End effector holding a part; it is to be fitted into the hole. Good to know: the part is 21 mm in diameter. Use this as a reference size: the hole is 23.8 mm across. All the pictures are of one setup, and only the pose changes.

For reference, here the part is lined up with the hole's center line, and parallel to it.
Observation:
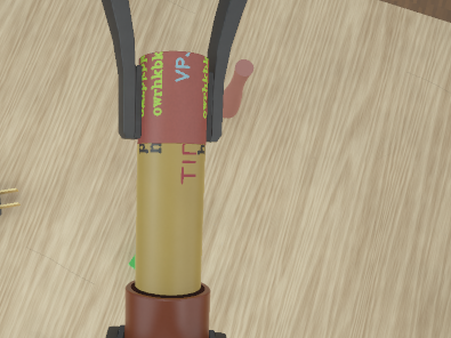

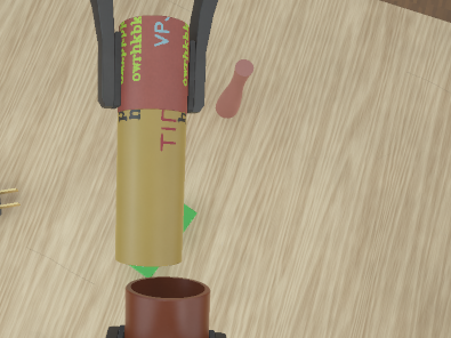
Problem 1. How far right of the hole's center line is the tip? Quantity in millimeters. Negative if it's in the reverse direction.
-6

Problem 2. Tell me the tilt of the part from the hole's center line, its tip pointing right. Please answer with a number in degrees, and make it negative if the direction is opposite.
0

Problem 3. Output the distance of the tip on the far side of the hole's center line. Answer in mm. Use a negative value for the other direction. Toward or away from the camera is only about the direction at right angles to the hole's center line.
-2

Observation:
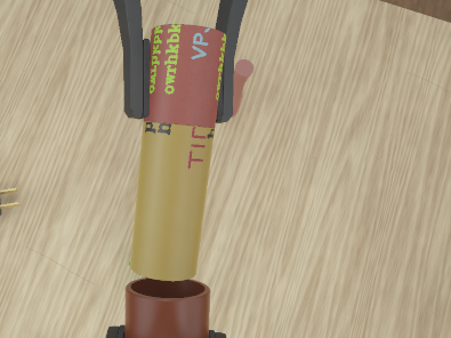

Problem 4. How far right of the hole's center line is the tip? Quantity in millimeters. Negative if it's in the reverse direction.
-2

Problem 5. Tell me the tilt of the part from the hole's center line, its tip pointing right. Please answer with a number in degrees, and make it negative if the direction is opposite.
-5

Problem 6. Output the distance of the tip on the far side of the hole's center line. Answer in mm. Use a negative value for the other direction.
-2
